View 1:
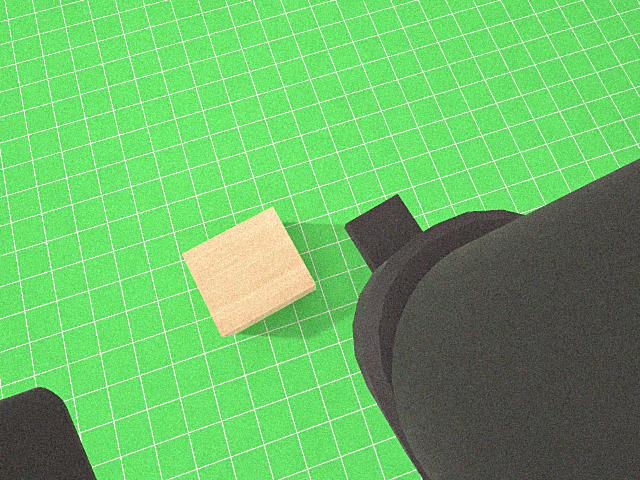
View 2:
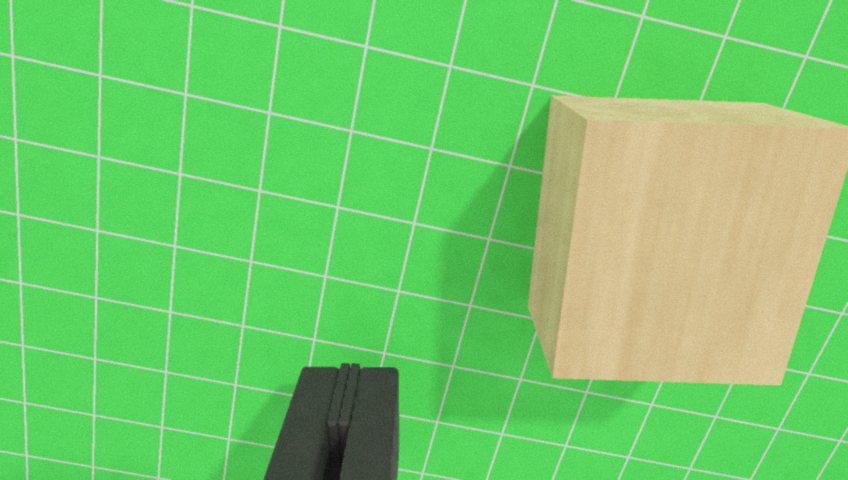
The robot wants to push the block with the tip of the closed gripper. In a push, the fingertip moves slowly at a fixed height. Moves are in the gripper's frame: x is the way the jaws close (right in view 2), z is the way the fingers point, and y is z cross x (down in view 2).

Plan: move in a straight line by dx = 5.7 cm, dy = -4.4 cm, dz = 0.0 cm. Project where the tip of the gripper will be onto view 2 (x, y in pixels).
(631, 223)

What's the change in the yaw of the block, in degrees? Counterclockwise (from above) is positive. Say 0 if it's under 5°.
0

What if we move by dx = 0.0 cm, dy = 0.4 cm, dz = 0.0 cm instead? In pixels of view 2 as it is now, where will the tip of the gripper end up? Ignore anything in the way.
(353, 420)
